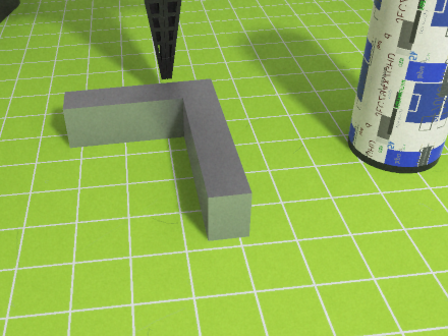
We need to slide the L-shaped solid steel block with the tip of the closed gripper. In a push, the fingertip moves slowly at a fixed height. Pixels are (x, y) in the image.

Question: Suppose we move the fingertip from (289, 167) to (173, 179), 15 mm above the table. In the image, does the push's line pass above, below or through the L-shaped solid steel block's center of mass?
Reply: Below it

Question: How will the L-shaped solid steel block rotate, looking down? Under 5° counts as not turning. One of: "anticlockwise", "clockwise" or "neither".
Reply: clockwise
